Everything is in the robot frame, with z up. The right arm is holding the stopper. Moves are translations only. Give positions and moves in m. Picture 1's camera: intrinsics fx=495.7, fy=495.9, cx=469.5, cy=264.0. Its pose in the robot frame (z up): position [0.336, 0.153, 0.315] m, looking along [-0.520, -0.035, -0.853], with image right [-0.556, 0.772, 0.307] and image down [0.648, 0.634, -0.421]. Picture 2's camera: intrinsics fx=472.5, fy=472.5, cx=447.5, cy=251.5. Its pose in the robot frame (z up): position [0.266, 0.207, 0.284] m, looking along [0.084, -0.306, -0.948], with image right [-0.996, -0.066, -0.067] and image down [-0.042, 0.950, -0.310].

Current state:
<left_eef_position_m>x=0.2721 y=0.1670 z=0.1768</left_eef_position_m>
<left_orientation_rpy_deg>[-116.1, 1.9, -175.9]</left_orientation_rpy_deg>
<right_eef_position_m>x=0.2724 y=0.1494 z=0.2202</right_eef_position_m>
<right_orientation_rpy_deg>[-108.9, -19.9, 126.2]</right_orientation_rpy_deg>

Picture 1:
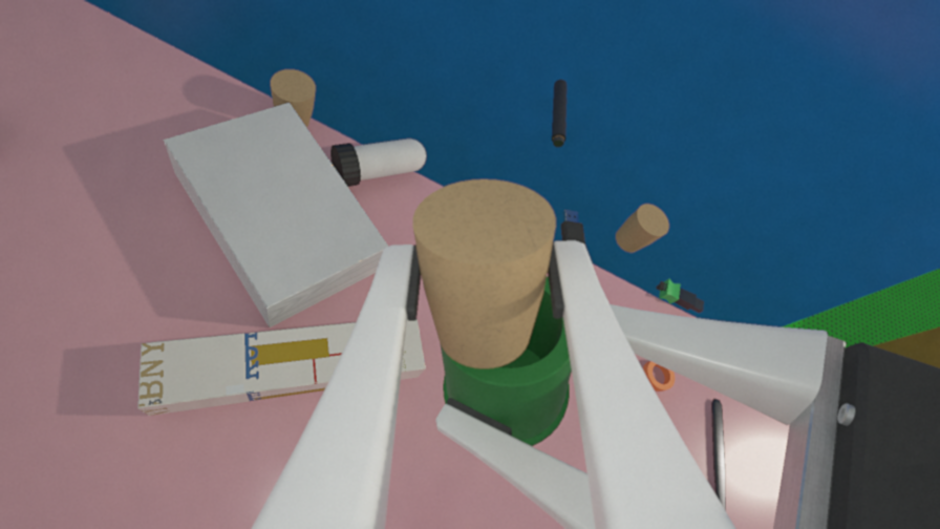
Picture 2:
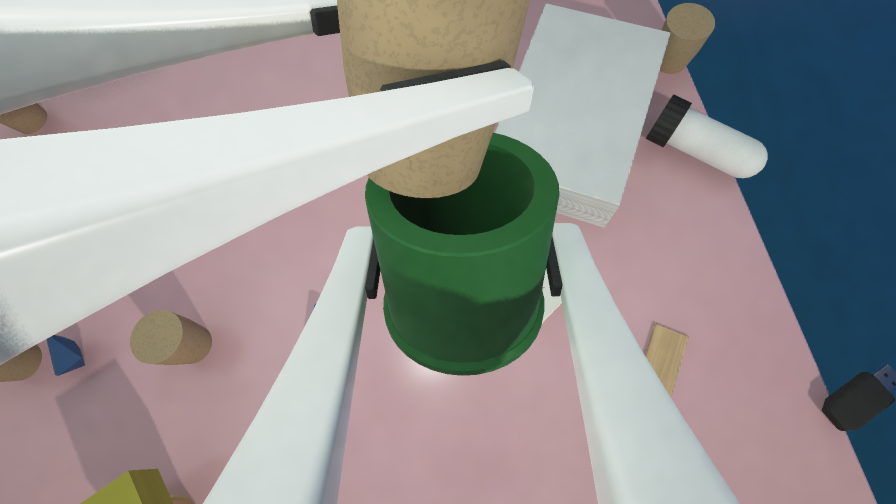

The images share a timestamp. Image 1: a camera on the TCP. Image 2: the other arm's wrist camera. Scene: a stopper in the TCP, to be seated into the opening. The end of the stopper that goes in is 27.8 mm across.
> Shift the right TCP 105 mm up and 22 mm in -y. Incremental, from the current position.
x=0.0000 y=-0.0220 z=0.1050
